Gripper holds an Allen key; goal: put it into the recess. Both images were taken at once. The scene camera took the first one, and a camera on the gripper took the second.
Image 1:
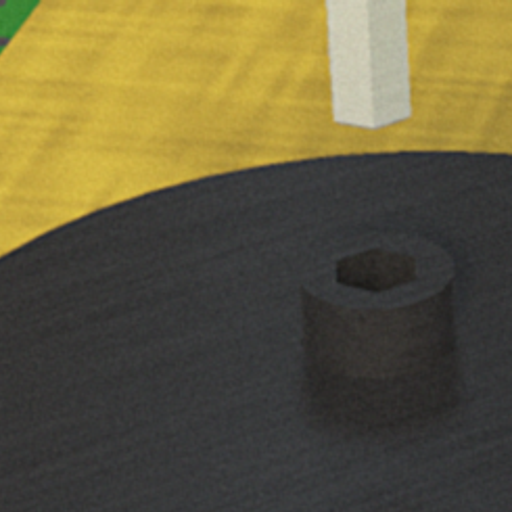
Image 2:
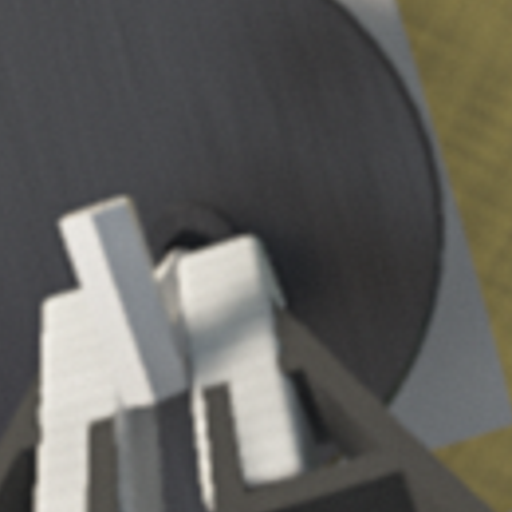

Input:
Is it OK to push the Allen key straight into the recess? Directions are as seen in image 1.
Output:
No. Twist the Allen key 2.3 deg clockwise, as seen from its rear end. Shift the Allen key 0.9 mm toward the viewer. Then slide it straight in.
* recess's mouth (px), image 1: [376, 270]
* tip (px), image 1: [371, 113]
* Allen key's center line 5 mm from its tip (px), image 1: [368, 57]
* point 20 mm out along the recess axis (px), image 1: [366, 54]
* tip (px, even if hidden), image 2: [185, 276]
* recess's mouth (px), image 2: [190, 254]
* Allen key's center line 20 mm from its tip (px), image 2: [170, 308]
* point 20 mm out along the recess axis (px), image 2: [174, 281]
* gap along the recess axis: 14.2 mm
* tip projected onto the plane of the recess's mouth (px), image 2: [195, 257]
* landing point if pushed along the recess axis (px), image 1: [378, 265]
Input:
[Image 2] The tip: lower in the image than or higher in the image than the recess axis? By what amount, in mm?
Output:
0.4 mm lower
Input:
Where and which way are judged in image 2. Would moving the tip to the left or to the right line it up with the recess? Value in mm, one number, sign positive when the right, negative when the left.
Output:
-0.8
